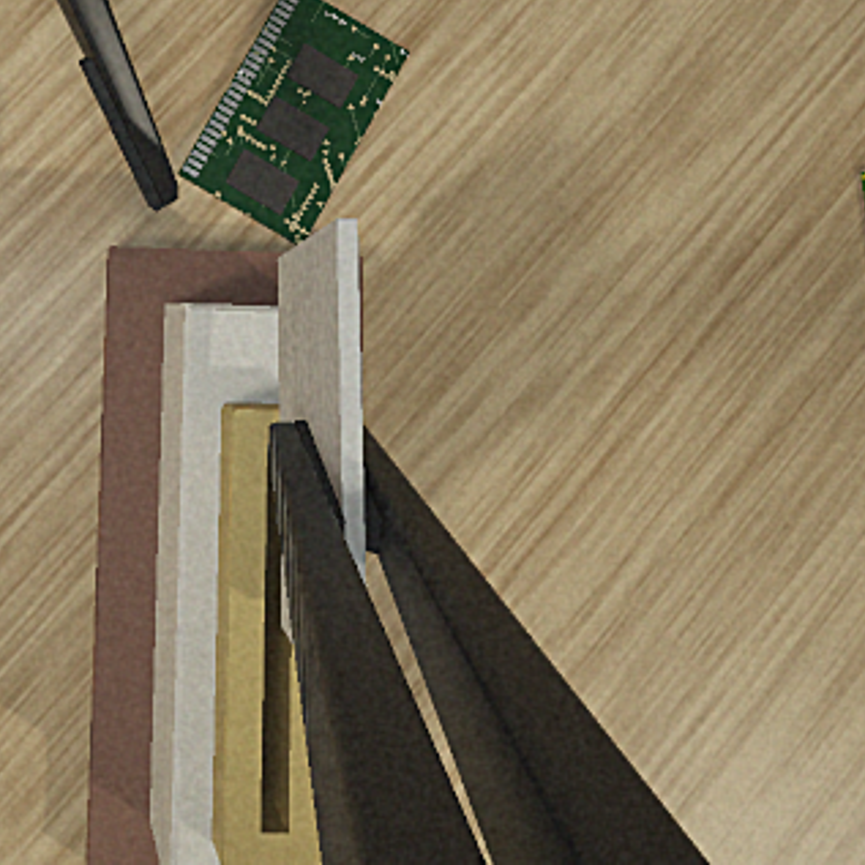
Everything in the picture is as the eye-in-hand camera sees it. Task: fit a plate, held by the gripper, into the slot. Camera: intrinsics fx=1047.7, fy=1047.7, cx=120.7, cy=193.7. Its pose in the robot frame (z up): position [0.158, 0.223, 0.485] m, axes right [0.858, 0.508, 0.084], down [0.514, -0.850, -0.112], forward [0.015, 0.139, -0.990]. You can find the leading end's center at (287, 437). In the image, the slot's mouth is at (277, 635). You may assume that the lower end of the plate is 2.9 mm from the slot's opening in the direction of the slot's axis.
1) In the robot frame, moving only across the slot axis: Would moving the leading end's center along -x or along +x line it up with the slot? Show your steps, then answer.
Move right ≈ -1.5 mm, along [0.86, 0.51, 0.00]
Move down in the image ≈ 33.0 mm, along [0.51, -0.86, 0.00]
x: -1.5 × 0.86 + 33.0 × 0.51 = 15.5 mm
=> +x
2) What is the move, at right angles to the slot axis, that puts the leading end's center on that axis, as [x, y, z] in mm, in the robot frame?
[15.5, -29.2, 0.0]
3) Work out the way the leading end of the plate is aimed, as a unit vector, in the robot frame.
[0.10, 0.00, -1.00]
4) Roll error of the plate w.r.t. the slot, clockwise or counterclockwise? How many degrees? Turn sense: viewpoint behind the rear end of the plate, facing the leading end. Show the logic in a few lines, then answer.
Across its leading end, its midline runs from (285, 258) to (289, 625)
Matched to the slot, that would run from (288, 258) to (286, 625)
So it's rolled about 1° counterclockwise
=> Counterclockwise, 1 degree
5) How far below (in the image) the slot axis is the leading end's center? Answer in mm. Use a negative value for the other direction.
-33.0
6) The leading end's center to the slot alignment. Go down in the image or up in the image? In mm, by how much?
Down, 33.0 mm
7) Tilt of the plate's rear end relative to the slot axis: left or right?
Left
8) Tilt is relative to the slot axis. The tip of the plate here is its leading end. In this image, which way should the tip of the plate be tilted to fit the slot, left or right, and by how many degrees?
Left, 5 degrees
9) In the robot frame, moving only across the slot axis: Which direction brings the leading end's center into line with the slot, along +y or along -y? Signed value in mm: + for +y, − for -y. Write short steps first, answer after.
Move right ≈ -1.5 mm, along [0.86, 0.51, 0.00]
Move down in the image ≈ 33.0 mm, along [0.51, -0.86, 0.00]
y: -1.5 × 0.51 + 33.0 × -0.86 = -29.1 mm
=> -29.1
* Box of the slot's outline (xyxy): [260, 445, 294, 833]
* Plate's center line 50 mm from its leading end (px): (350, 465)
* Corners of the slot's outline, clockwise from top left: (267, 445), (294, 446), (288, 833), (260, 833)
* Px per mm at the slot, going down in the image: 6.2
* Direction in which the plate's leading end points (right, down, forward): [0.00, 0.16, 0.99]
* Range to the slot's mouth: 19.3 cm
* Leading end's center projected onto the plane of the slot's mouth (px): (283, 435)
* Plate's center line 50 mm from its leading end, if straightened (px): (386, 485)
